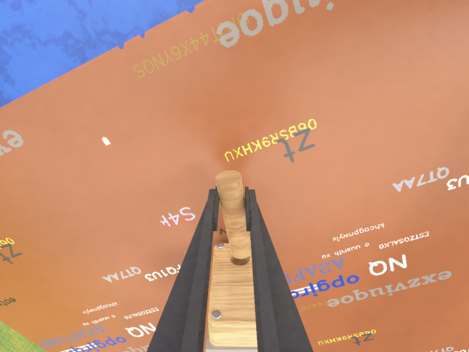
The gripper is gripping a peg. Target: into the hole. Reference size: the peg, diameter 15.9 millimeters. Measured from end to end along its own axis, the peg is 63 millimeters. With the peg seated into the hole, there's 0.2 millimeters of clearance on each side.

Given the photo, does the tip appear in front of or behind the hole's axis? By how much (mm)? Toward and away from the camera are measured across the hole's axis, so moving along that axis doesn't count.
In front, 7.2 mm
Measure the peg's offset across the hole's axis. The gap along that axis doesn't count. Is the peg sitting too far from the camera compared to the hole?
No
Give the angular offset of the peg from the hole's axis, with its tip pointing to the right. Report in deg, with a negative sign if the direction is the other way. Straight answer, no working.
9.2
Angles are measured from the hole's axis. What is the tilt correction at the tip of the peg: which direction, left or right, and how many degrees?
Left, 9.2°
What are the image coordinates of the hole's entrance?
(239, 257)
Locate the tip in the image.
(241, 250)
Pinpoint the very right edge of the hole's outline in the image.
(250, 257)
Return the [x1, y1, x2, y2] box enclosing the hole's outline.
[229, 249, 250, 265]
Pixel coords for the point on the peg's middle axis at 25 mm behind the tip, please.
(236, 224)
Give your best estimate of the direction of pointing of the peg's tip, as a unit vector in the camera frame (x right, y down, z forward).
[0.15, 0.85, 0.51]
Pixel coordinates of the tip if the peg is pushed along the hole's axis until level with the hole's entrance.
(241, 264)
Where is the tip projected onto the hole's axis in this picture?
(240, 243)
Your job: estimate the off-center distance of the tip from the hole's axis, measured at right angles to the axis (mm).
7.3 mm
